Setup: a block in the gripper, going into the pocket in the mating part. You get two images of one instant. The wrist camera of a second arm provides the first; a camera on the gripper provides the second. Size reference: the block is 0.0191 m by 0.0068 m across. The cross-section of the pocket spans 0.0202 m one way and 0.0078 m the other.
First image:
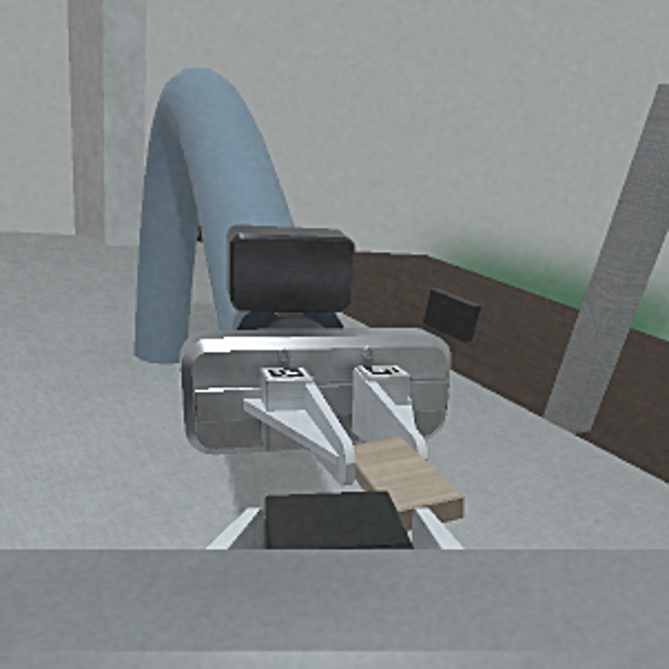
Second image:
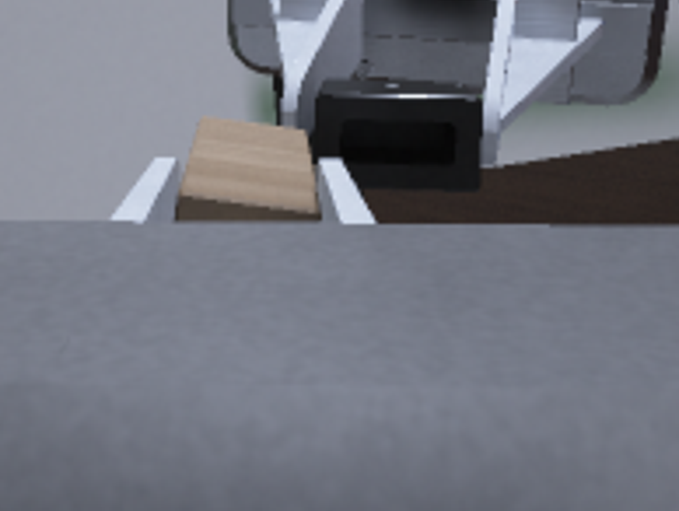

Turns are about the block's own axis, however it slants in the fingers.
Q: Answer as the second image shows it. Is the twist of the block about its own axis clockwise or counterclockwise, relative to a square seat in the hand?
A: Clockwise
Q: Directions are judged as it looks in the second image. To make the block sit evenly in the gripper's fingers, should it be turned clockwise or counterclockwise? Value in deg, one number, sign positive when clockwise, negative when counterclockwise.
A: -7
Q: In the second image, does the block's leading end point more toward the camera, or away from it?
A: Away
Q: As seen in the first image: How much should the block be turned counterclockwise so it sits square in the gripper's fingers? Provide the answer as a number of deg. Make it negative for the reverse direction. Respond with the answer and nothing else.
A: -7
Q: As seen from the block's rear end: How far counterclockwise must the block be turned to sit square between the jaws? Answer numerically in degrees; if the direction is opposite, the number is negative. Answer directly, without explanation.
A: 7
